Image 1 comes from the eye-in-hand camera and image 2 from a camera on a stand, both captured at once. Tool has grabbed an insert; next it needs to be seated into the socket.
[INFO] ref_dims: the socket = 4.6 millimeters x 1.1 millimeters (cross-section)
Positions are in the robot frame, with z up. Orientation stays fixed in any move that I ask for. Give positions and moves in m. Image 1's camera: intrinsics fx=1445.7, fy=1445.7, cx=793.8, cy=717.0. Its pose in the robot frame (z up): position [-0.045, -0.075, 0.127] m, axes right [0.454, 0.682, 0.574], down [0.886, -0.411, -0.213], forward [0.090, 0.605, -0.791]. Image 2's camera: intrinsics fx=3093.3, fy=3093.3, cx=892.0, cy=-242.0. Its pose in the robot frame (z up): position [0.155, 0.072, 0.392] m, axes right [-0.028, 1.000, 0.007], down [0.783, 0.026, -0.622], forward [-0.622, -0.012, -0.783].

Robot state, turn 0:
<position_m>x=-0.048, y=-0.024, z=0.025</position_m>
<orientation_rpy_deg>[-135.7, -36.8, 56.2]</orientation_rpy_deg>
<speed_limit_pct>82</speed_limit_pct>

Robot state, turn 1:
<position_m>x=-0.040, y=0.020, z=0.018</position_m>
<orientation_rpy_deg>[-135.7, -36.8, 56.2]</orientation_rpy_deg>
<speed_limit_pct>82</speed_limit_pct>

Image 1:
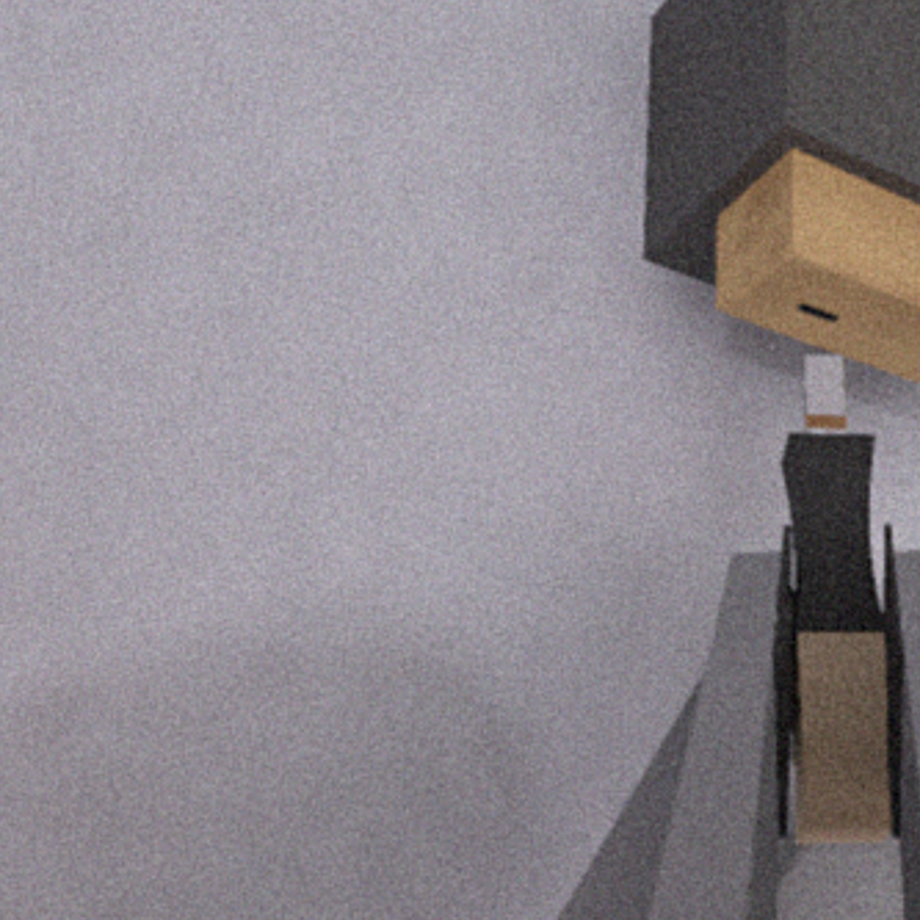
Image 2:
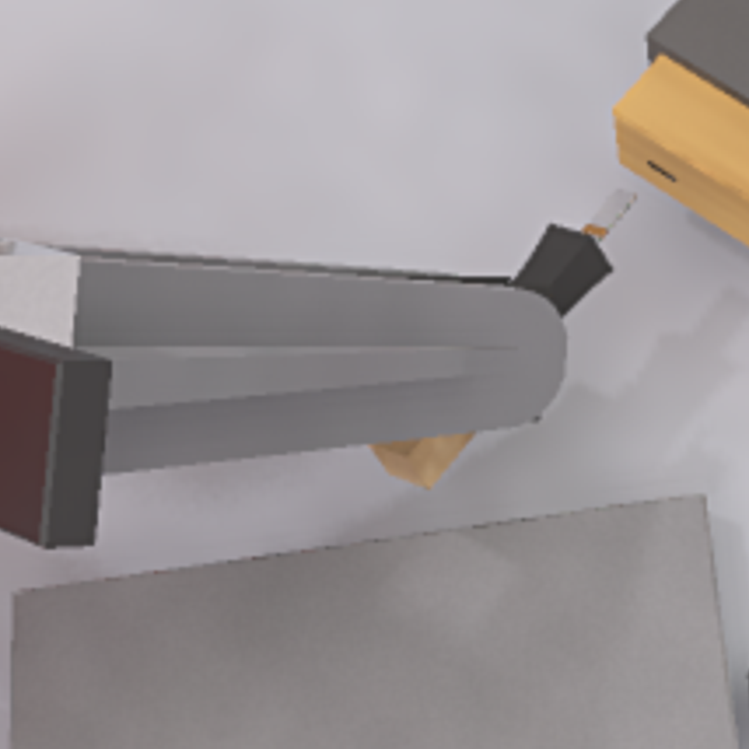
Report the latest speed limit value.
82%

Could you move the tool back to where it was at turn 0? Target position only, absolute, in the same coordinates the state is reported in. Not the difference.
x=-0.048, y=-0.024, z=0.025
